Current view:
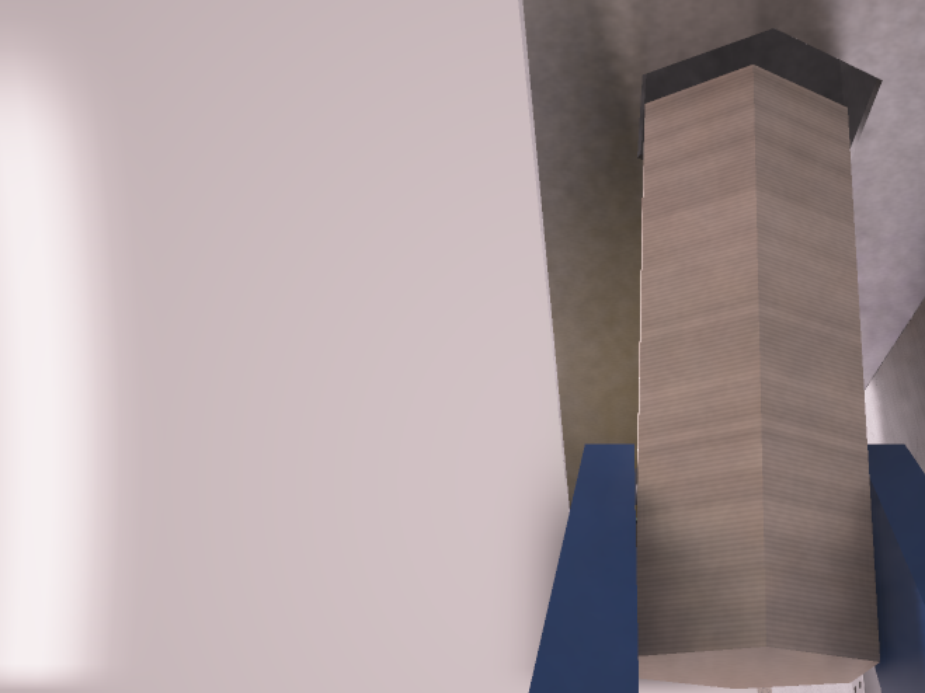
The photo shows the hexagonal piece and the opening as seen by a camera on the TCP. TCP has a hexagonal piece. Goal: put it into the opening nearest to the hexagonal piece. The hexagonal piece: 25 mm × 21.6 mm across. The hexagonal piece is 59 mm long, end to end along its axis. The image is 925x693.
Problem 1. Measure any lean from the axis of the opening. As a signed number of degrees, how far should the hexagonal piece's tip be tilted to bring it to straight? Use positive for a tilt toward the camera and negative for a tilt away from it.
+2.1°
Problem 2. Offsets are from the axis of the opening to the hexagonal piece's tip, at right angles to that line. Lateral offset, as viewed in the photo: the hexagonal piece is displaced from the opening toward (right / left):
Left
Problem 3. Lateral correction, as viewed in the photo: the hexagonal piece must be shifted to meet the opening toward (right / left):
Right
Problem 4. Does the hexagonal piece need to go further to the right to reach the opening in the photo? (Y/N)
Y
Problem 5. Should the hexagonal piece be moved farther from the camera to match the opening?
No
